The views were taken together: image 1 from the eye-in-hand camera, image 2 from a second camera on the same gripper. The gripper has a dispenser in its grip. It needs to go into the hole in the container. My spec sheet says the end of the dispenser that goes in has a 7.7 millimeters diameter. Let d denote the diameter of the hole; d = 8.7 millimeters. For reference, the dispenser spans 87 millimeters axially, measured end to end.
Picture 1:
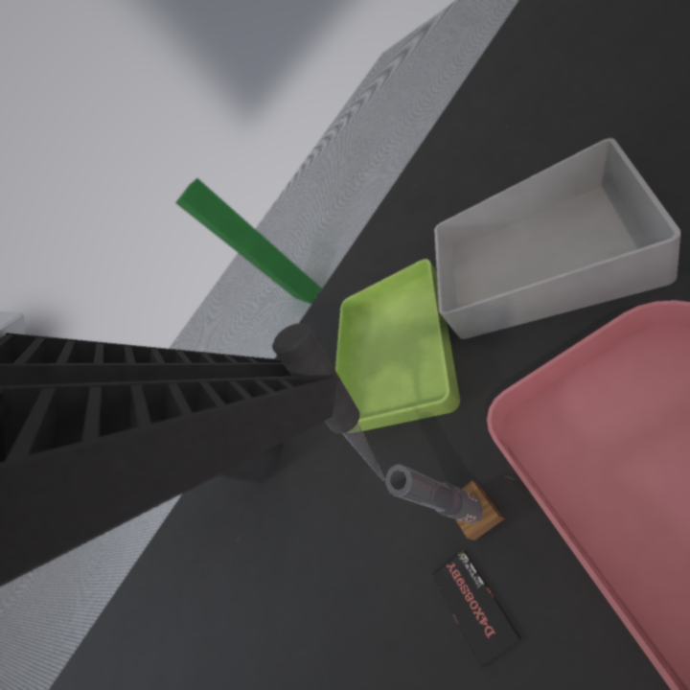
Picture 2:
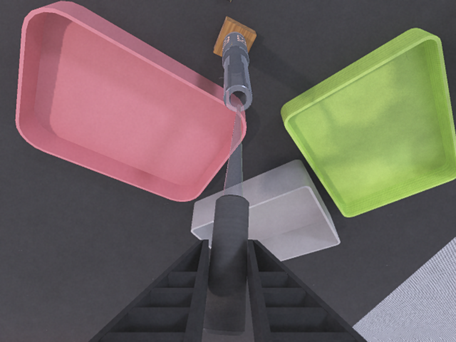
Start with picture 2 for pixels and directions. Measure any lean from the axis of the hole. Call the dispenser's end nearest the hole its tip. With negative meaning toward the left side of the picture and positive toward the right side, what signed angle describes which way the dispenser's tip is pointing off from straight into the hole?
+6°

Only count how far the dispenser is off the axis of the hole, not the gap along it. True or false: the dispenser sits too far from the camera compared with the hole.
False

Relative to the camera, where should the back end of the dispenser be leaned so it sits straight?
Toward the camera
